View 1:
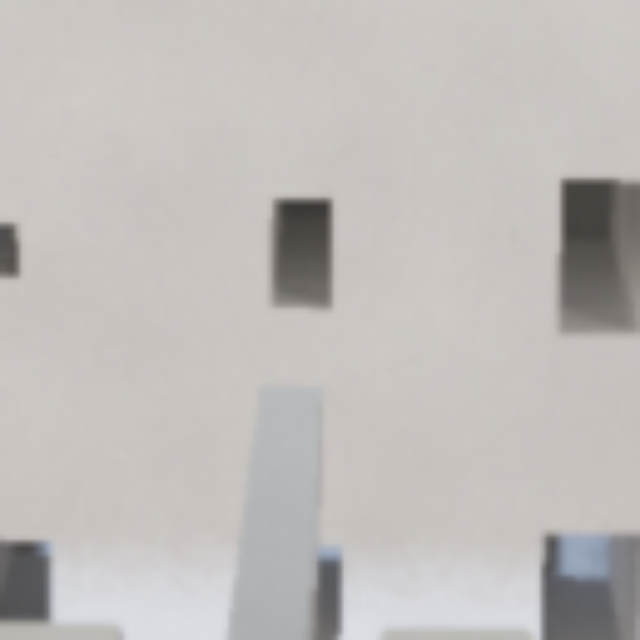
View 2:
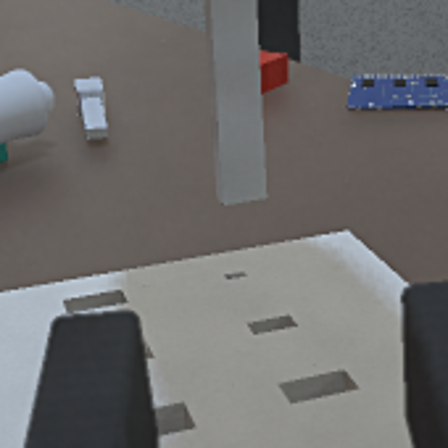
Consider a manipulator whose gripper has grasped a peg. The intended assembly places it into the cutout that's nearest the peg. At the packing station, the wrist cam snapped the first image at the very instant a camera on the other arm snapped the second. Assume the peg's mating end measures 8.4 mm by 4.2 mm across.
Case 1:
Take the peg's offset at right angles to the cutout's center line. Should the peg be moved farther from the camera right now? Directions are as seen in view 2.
Yes
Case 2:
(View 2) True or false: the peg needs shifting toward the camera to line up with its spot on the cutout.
False
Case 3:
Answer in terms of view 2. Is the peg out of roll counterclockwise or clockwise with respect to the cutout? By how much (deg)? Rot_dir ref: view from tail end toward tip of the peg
0.0°
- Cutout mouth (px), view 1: (301, 253)
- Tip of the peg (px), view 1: (290, 444)
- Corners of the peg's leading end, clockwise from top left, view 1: (259, 385), (322, 386), (321, 503), (259, 502)
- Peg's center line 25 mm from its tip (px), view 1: (274, 616)
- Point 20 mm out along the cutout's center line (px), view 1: (295, 343)
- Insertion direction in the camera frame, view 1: [0.03, -0.20, 0.98]
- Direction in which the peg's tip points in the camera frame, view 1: [0.04, -0.21, 0.98]
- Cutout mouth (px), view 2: (272, 324)
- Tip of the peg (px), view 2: (241, 198)
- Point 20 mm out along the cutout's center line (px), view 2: (267, 227)
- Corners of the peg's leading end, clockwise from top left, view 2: (216, 198), (259, 190), (267, 198), (223, 205)
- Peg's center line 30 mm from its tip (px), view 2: (232, 38)
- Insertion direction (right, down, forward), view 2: [0.06, 0.97, 0.25]
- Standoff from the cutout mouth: 26.6 mm
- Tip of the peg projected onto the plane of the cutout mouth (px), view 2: (248, 329)
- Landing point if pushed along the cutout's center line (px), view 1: (300, 311)
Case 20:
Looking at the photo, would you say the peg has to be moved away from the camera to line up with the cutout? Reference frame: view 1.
No
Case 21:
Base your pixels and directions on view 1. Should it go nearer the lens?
Yes
